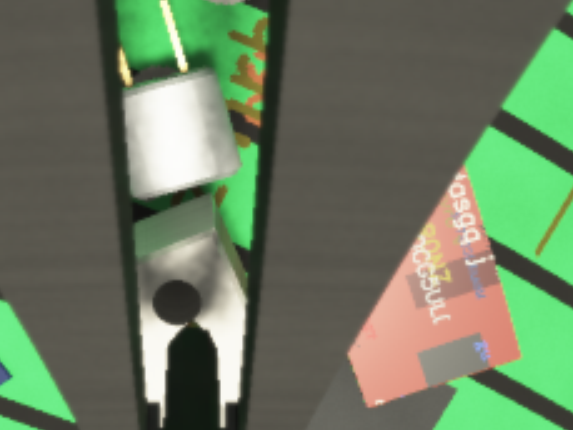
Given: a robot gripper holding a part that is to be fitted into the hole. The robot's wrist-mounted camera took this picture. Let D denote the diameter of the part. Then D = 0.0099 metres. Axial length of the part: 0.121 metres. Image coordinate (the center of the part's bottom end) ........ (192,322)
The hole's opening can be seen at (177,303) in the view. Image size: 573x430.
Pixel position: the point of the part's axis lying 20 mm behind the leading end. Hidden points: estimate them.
(192,362)
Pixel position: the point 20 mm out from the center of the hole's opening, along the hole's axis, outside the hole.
(175,330)
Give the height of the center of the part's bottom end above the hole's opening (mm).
7.1
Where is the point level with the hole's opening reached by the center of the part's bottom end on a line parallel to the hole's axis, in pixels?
(192,312)
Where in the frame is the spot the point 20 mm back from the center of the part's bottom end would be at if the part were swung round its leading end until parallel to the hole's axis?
(192,352)
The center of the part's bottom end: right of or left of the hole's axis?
Right
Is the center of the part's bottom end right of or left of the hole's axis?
Right
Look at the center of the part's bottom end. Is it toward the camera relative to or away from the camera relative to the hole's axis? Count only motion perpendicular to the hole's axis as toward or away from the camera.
Away
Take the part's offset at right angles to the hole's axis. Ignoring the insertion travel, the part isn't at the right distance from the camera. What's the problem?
It's too far from the camera.
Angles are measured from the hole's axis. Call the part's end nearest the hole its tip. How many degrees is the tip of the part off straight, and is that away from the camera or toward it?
6°, toward the camera
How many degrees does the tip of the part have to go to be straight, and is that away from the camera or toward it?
6°, away from the camera
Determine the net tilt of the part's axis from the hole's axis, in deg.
6
